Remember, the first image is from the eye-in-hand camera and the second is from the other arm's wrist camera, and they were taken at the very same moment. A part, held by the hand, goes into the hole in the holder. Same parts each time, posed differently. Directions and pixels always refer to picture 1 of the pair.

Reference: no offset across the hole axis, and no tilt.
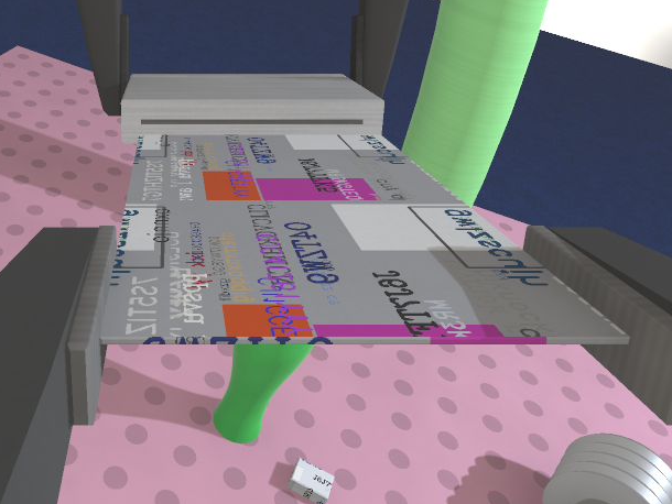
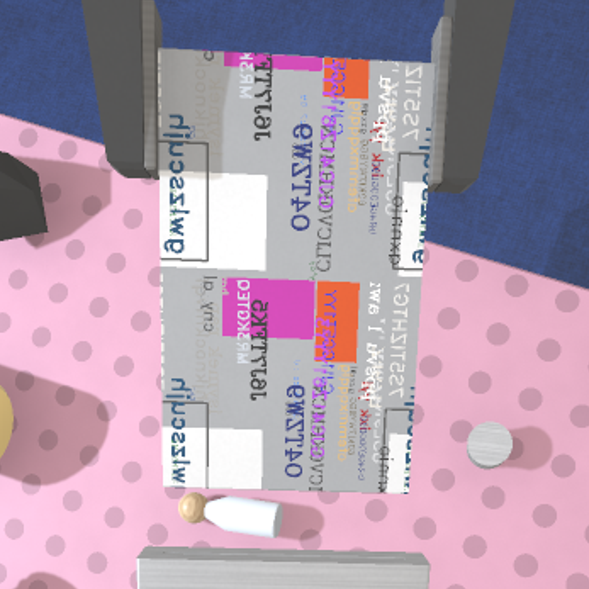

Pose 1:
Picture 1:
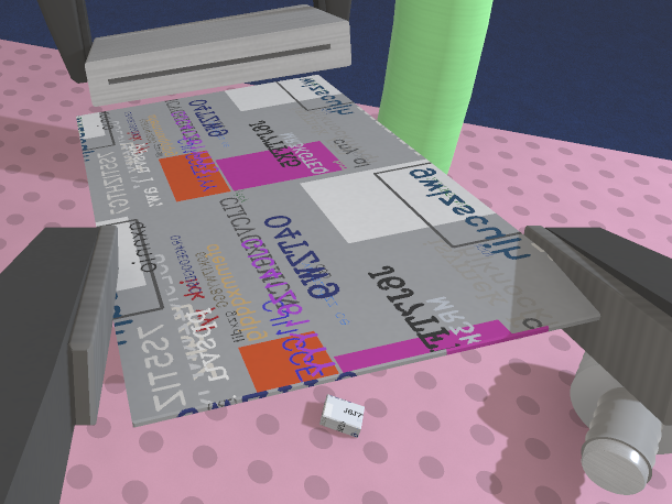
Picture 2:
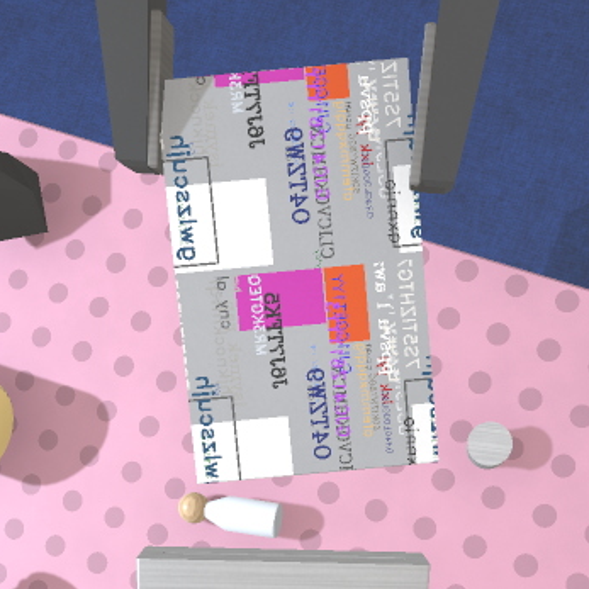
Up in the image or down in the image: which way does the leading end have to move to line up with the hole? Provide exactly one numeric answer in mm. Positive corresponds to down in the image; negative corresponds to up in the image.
-3.6
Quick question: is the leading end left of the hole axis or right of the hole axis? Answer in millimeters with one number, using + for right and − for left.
-6.4
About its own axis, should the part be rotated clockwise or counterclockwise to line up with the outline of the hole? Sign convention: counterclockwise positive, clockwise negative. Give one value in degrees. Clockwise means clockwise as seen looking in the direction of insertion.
2
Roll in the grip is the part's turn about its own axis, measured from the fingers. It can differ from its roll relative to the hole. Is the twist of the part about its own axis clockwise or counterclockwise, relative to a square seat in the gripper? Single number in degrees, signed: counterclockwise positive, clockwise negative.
6
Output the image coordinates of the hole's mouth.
[219, 64]
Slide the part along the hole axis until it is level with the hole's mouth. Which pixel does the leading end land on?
[192, 79]

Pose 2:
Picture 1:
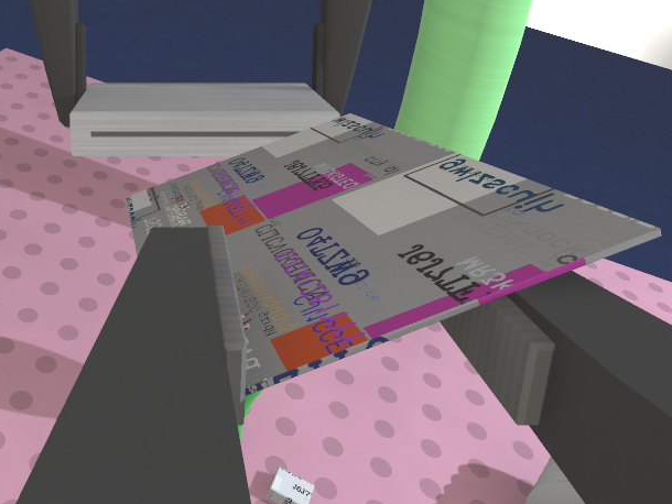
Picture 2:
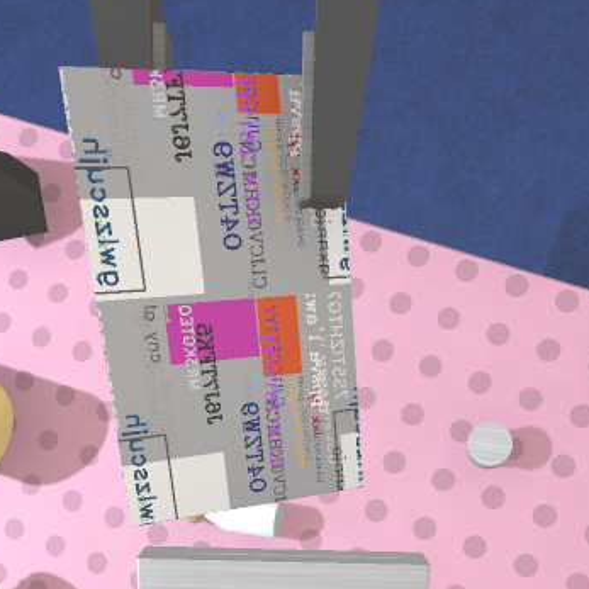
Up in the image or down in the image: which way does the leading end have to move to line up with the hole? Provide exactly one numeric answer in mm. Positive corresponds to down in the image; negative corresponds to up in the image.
-2.5
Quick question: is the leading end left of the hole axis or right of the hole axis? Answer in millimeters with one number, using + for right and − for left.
7.4
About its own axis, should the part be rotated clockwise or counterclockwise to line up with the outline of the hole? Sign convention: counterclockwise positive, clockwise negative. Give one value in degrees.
-19
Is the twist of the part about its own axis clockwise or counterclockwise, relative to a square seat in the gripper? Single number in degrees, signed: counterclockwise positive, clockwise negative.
20
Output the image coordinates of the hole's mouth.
[204, 134]
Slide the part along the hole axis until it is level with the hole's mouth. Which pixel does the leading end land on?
[234, 144]
